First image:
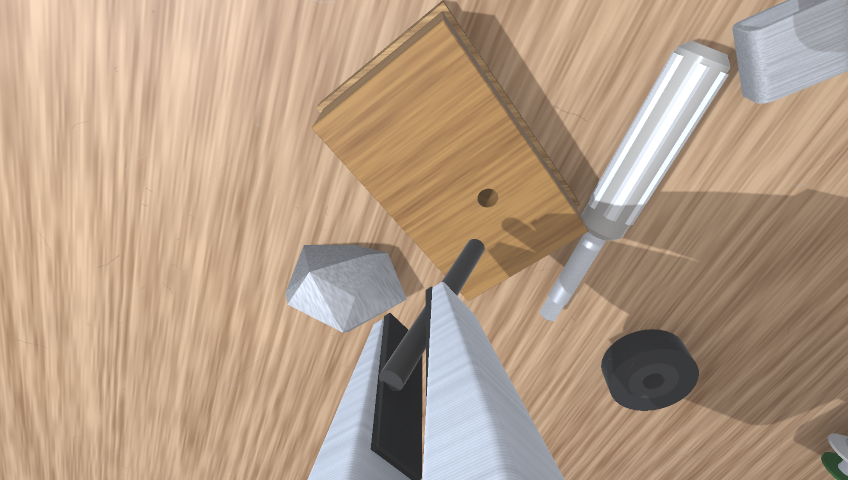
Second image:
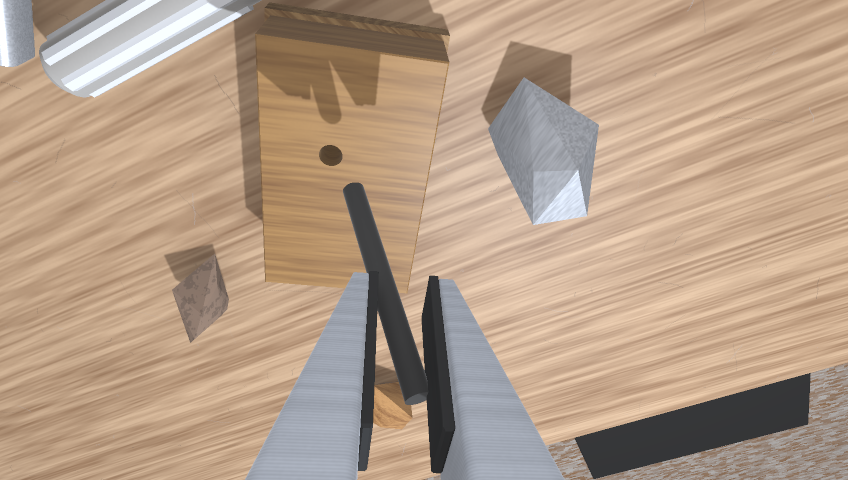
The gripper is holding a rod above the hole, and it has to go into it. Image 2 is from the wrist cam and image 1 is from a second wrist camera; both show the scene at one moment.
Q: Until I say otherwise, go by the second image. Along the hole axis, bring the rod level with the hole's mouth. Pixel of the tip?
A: (357, 153)

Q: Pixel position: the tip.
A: (353, 189)

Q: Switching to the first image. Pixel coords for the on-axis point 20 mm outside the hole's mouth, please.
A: (494, 227)

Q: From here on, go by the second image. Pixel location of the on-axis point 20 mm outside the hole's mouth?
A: (323, 189)

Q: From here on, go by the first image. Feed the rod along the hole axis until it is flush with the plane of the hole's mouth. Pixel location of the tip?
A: (470, 214)

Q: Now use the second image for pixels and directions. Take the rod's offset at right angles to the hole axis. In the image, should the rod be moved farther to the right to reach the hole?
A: No

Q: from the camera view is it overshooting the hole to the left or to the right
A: to the right

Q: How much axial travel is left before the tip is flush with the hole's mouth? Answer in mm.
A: 21.4 mm

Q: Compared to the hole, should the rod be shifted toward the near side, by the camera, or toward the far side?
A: Toward the far side, 2.4 mm.

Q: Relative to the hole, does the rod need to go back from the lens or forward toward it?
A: Back from the lens, 2.4 mm.

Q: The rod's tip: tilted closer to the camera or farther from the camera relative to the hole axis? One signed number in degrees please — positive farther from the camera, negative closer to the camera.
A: -13

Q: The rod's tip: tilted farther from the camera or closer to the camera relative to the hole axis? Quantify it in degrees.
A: closer, 13°

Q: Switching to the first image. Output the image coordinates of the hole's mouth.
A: (487, 198)

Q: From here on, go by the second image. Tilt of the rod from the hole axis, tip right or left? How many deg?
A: left, 19°

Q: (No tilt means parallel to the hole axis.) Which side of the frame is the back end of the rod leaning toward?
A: Right

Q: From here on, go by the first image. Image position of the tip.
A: (475, 247)

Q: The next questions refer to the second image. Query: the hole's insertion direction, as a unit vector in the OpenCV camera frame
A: [-0.05, -0.60, 0.80]

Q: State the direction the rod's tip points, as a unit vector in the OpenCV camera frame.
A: [-0.30, -0.77, 0.57]

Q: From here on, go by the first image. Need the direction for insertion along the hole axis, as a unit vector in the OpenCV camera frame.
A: [0.01, -0.52, 0.86]

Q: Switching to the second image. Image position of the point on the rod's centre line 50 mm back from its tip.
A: (405, 355)

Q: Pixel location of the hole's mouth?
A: (330, 155)

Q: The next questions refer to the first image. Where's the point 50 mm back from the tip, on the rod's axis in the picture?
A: (409, 351)

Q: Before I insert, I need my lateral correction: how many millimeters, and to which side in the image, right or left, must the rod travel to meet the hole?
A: 6.6 mm, right
